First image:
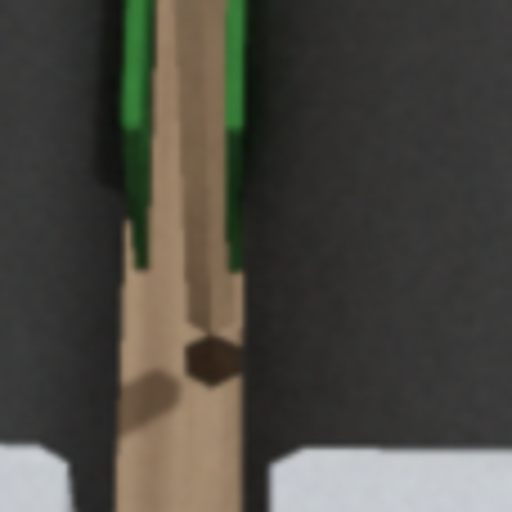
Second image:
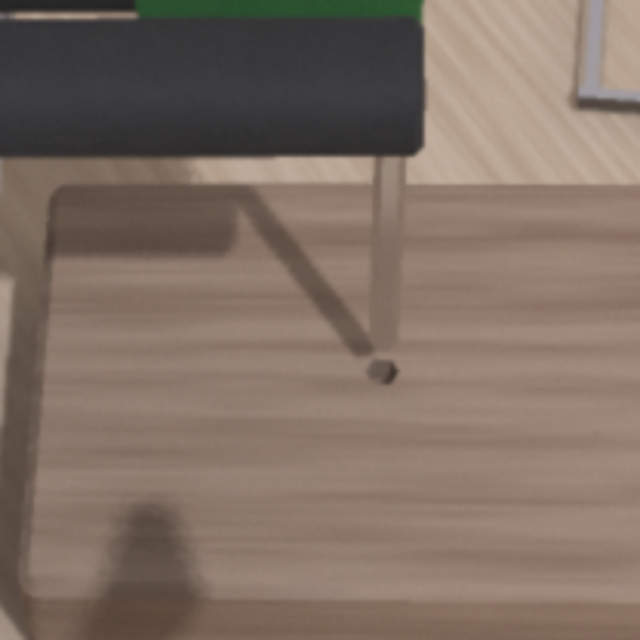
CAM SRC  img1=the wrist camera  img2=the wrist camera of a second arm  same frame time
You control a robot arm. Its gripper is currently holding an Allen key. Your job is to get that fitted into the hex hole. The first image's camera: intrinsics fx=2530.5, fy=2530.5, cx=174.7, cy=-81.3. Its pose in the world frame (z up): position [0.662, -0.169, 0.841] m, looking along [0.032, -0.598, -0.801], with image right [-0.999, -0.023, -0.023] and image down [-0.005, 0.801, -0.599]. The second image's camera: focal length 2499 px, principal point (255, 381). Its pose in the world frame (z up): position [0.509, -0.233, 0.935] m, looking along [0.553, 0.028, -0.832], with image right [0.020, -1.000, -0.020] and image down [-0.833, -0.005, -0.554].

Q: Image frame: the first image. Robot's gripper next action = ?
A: It's lined up and straight, so slide it straight in.
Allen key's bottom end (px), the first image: (211, 311)
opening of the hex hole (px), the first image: (212, 360)
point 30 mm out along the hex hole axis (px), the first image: (205, 87)
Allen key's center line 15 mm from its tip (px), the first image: (208, 178)
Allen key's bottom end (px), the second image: (383, 340)
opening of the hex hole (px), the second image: (382, 371)
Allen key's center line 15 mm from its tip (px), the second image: (386, 259)
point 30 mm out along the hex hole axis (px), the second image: (388, 207)
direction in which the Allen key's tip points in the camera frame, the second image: [0.02, 0.55, 0.83]
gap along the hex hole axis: 6.1 mm
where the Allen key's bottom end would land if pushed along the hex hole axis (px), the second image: (382, 371)
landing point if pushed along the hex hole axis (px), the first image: (213, 360)
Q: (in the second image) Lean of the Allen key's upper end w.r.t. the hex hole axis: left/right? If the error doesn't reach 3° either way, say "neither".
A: neither
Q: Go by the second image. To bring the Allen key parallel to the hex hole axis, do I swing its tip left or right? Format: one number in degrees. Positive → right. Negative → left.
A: 0
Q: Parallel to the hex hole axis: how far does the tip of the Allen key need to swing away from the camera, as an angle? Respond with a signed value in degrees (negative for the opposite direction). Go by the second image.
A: 0
